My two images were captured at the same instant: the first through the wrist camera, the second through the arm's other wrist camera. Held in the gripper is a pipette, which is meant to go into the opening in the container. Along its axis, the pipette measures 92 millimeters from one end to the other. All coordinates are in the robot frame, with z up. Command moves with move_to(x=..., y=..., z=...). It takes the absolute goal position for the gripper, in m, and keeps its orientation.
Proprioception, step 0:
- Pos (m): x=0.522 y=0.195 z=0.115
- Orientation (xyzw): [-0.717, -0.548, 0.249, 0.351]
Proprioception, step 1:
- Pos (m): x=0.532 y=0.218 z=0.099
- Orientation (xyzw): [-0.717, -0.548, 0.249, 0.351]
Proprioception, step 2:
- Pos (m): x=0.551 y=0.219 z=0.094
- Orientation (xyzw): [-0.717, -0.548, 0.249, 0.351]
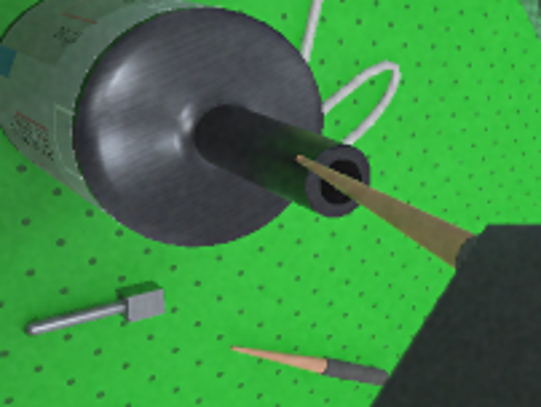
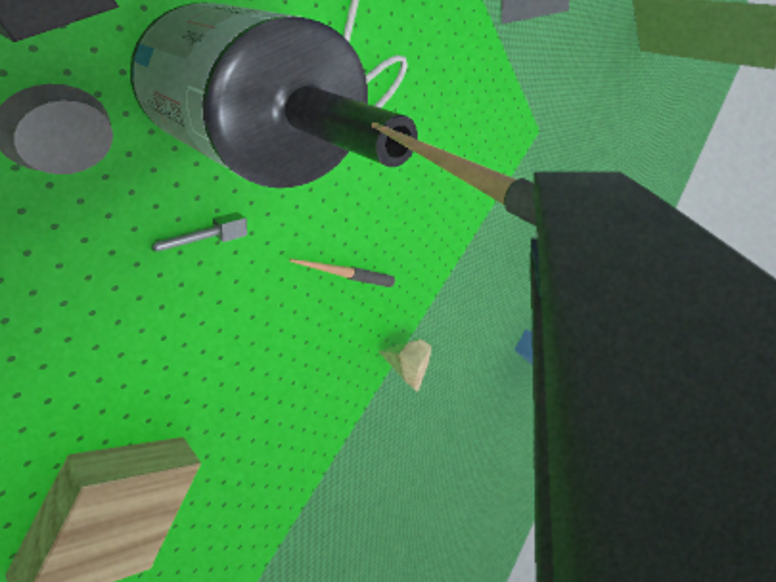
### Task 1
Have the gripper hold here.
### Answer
move_to(x=0.551, y=0.219, z=0.094)
